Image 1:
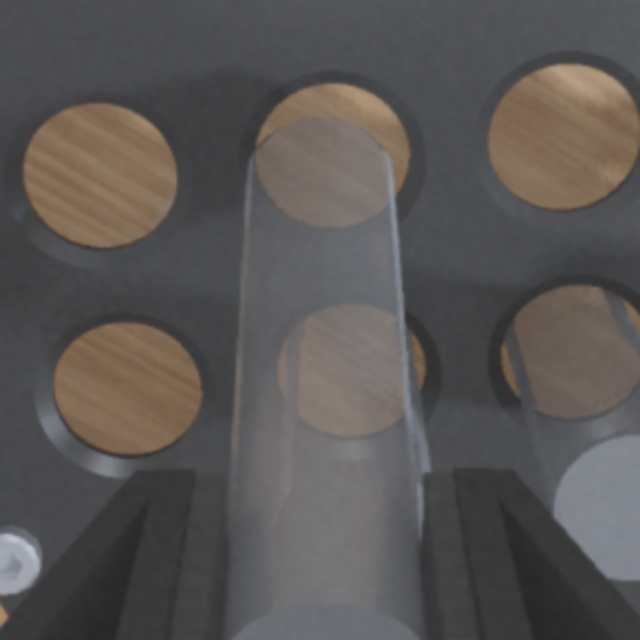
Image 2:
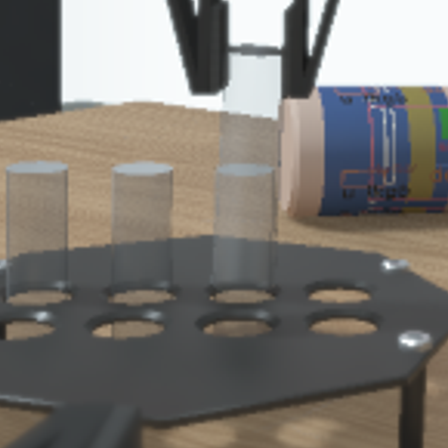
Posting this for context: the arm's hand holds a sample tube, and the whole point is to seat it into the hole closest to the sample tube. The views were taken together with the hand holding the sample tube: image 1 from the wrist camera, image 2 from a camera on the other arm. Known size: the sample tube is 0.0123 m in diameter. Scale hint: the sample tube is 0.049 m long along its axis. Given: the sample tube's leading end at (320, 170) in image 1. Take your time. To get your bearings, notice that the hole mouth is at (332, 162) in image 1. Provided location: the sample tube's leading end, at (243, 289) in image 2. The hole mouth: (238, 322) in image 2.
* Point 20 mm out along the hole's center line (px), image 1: (333, 239)
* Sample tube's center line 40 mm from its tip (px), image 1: (323, 549)
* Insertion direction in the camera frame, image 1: [-0.02, -0.25, 0.97]
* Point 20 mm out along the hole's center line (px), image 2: (239, 225)
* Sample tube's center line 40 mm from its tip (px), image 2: (253, 92)
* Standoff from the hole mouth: 7.4 mm
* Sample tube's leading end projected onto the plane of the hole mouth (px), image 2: (242, 324)
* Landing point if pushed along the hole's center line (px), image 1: (320, 145)

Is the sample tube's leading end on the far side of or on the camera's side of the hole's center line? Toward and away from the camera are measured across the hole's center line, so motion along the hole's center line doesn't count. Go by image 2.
Camera's side

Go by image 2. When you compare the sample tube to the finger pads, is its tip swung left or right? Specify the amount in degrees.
Right, 0.5 degrees

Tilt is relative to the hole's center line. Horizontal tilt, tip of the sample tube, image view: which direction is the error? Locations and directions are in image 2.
Left

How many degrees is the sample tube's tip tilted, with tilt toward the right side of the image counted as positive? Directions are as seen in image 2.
-1.8°

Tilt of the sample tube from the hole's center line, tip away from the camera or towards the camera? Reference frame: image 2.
Towards

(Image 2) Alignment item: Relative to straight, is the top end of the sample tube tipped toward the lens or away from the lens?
The top end is tipped 18.8° away from the lens.
